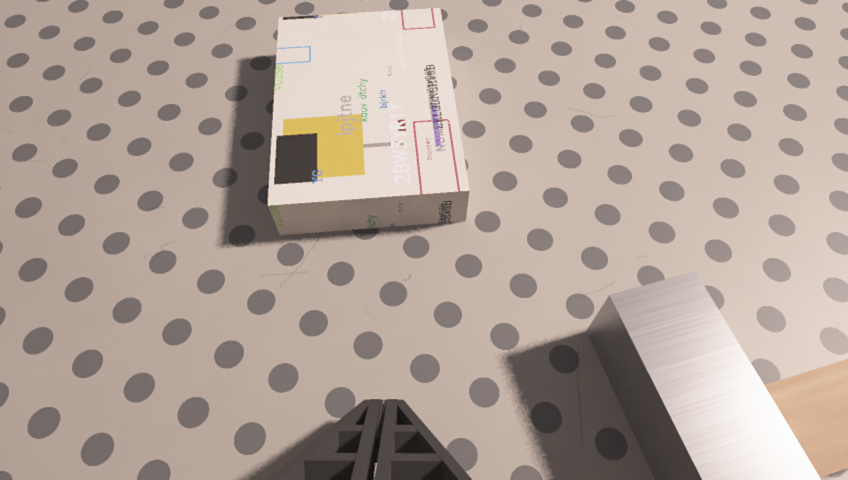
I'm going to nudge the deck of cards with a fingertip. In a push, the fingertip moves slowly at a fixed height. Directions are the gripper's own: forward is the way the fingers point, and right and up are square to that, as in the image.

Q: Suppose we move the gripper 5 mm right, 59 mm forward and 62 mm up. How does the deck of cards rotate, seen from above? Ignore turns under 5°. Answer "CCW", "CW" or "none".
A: CCW

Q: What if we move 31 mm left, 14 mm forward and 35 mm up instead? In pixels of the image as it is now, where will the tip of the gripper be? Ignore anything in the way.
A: (265, 257)

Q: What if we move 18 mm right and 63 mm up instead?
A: (462, 155)
